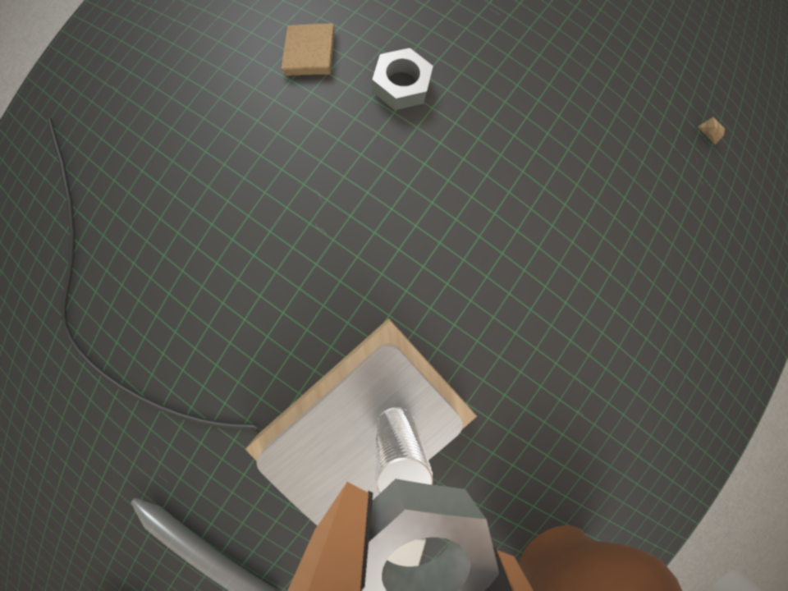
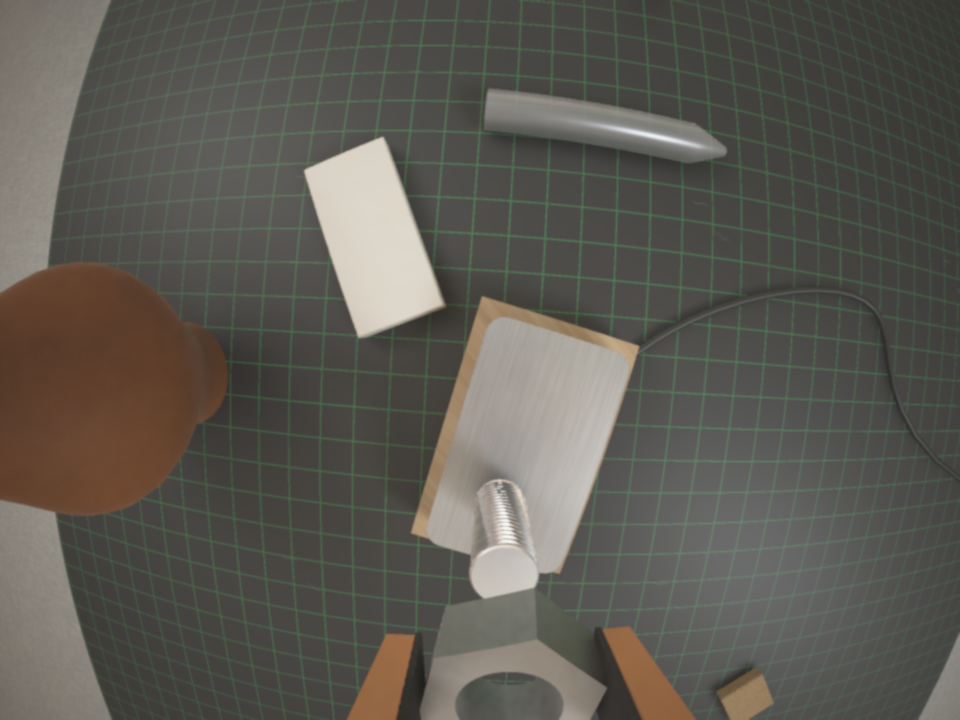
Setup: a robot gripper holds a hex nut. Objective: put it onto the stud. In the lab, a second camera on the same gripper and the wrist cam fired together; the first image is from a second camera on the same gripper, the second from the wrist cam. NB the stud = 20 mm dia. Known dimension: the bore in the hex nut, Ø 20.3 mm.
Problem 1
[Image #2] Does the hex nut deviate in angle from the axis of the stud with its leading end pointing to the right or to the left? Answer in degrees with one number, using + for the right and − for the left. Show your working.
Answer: Leading end at (510, 653)
10 mm back along its center line: (509, 684)
If it were straight, that would be at (512, 681)
The difference has a component of 2.7 px to the left
At about 5.09 px/mm, that's 2.7 / 5.09 = 0.5 mm
Its rear end leans asin(0.5 / 10) = 3° that way, so its leading end points to the right
Answer: 3

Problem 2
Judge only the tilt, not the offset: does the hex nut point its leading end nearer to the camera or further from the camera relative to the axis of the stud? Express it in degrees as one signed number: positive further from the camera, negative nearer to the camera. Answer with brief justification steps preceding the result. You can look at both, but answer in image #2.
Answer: If it were straight, the hex nut would be seen about 37° from end-on
It's seen about 41° from end-on
Its rear end leans 41 - 37 = 4° further from the camera, so its leading end points nearer to the camera
Answer: -4

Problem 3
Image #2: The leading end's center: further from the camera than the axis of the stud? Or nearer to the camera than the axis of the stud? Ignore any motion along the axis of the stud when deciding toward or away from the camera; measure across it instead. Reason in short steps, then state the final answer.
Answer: Image #2: leading end at (510, 653), stud at (504, 576)
Image #1: leading end at (414, 536), stud at (404, 483)
Let g be the gap along the axis, d the offset away from image #2's camera, and s the offset to the right in image #2
s ≈ 0.4 mm
In image #2 it looks 17.3 mm out along the axis: 0.47 g + 0.88 d = 17.3
In image #1 it looks 14.7 mm out along the axis: 0.45 g - 0.73 d - 0.51 s = 14.7
Solving: g = 34.8 mm, d = 1.1 mm
Answer: further

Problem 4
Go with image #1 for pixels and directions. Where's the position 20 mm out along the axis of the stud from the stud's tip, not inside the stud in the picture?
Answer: (409, 512)

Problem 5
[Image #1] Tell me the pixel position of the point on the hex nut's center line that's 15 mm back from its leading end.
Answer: (425, 568)

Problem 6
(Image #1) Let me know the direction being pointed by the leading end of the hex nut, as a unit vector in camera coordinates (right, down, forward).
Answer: [-0.12, 0.03, 0.99]

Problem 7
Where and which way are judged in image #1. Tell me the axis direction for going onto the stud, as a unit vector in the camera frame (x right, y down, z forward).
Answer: [-0.04, -0.01, 1.00]

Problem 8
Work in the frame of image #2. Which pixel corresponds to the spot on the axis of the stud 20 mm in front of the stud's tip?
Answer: (506, 614)

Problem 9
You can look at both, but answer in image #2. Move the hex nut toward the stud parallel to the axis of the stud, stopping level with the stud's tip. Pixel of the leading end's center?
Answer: (506, 579)

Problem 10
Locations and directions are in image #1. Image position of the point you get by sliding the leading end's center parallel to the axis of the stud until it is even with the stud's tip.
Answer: (405, 480)
